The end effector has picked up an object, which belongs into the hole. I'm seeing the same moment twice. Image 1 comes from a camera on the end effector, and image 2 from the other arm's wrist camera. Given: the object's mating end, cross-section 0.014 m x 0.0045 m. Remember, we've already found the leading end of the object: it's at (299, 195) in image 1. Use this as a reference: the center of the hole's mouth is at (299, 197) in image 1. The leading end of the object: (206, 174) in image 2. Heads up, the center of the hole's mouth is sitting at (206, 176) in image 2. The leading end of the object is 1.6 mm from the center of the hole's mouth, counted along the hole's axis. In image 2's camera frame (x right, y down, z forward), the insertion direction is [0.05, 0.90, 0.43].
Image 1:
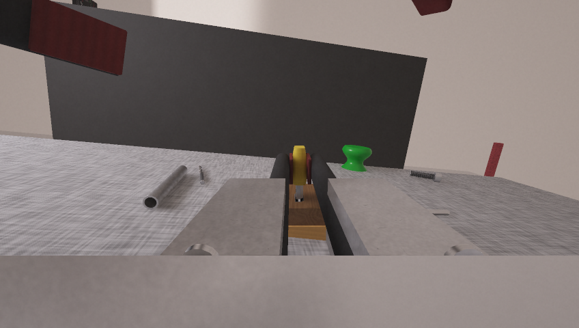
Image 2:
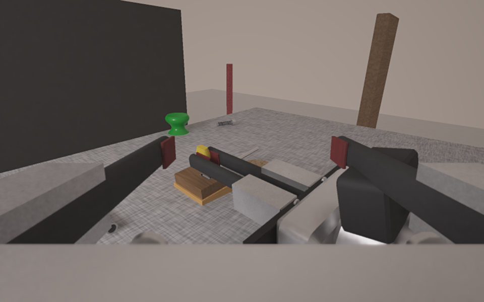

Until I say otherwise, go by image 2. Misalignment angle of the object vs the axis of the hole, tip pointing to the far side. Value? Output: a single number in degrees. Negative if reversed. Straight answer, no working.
0
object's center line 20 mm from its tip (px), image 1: (299, 165)
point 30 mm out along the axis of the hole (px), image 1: (299, 151)
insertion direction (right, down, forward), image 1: [0.00, 0.98, 0.22]
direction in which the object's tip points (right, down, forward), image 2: [0.06, 0.90, 0.43]
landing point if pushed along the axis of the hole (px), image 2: (206, 176)
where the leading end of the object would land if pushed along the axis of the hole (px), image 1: (299, 197)
